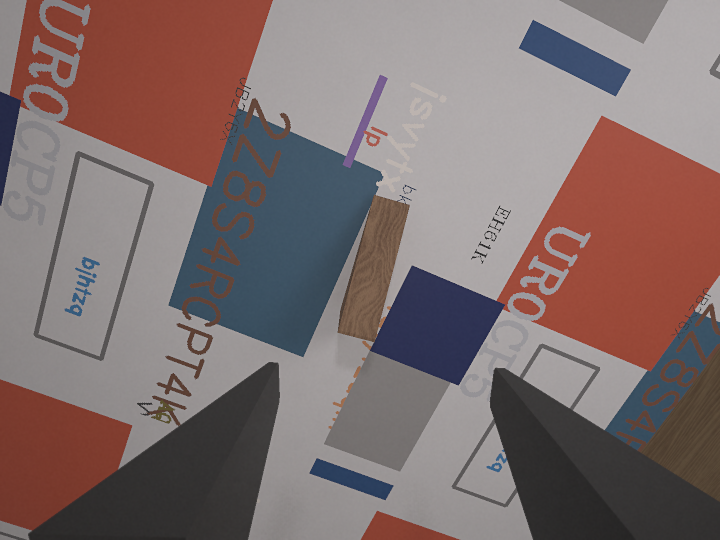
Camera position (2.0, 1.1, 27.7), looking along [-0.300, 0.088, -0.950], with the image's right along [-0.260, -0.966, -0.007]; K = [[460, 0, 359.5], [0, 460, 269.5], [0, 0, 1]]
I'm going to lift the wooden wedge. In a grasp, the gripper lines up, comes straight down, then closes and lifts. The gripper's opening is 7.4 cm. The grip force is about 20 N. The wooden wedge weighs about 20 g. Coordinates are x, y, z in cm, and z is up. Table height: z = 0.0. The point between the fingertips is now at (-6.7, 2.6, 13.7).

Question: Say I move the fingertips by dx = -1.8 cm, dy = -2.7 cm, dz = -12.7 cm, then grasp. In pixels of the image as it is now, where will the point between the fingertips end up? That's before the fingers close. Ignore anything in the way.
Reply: (426, 286)

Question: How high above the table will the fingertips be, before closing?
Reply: 1.0 cm

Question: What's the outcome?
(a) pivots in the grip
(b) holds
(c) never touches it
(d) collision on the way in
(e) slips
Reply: d

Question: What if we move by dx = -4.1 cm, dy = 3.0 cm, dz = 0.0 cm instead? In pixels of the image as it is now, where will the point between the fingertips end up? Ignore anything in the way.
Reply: (335, 492)

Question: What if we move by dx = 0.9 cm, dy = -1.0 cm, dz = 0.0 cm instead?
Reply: (408, 354)
